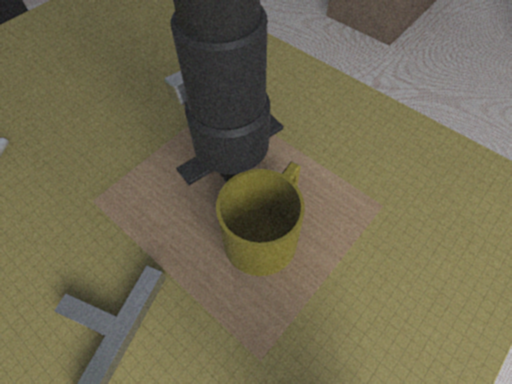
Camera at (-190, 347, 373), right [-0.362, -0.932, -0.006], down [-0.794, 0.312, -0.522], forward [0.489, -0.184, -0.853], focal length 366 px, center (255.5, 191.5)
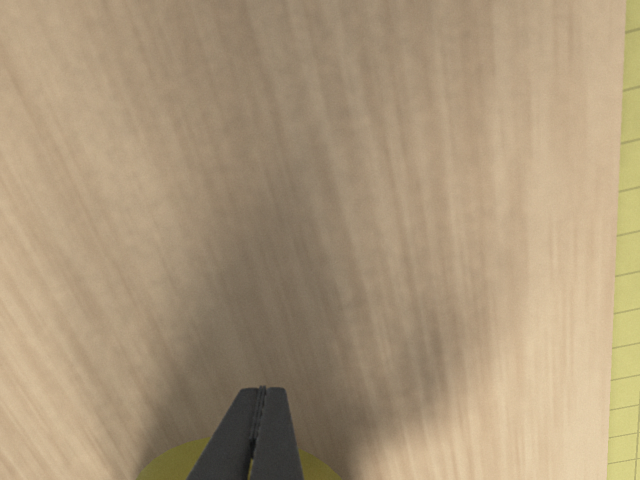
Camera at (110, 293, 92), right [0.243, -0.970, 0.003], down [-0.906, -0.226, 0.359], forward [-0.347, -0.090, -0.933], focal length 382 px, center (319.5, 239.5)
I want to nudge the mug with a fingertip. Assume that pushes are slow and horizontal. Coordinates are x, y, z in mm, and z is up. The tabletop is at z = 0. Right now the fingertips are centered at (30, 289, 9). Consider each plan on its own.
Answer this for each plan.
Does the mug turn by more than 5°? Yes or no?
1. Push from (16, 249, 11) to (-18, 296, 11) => Yes
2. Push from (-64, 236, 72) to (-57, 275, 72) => Yes
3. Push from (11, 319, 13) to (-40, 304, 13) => Yes
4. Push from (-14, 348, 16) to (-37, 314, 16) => Yes
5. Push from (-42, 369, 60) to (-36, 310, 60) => No
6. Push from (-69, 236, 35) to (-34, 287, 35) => Yes
